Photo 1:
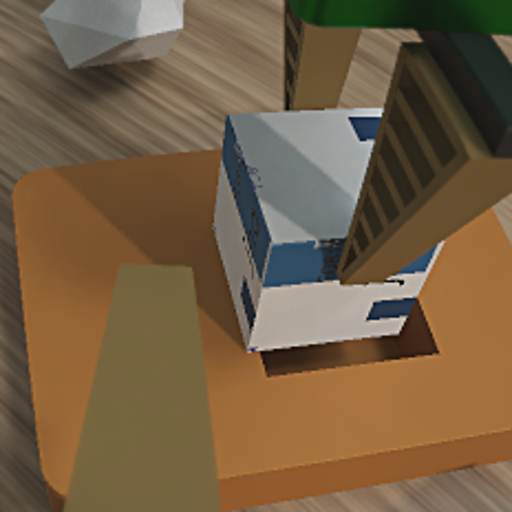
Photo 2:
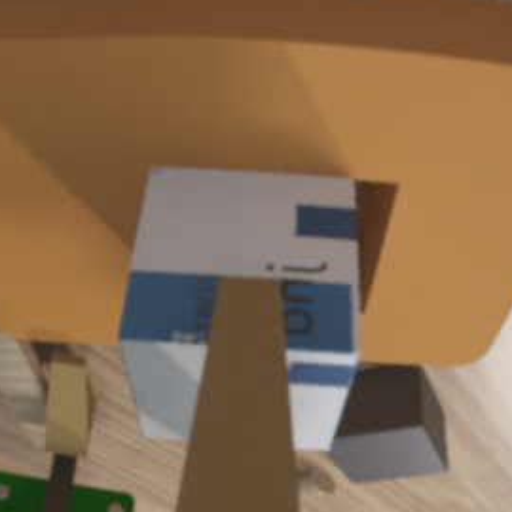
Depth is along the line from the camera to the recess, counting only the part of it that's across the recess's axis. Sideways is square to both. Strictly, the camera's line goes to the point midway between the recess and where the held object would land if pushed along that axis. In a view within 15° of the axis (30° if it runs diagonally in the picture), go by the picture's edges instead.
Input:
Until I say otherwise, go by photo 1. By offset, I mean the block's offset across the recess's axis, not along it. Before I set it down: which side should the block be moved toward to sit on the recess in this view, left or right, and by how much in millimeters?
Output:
Right, 7.2 millimeters
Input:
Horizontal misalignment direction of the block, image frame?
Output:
left
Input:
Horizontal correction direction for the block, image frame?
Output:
right
